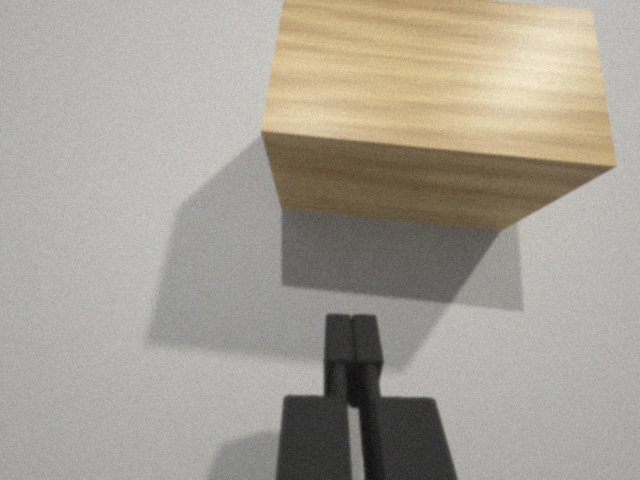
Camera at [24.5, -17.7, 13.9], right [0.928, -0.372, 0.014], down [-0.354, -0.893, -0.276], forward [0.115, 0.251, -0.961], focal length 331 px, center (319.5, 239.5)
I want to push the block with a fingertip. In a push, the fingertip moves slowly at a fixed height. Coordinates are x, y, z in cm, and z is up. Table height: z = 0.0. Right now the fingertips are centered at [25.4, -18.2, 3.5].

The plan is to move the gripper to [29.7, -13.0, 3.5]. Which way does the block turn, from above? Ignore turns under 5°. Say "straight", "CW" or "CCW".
straight

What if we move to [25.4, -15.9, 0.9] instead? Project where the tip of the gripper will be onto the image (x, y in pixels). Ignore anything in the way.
[319, 282]

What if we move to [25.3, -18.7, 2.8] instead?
[348, 354]

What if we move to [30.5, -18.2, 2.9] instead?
[484, 280]

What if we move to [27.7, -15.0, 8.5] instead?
[419, 131]

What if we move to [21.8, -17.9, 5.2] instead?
[213, 384]

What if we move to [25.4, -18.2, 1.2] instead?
[342, 338]
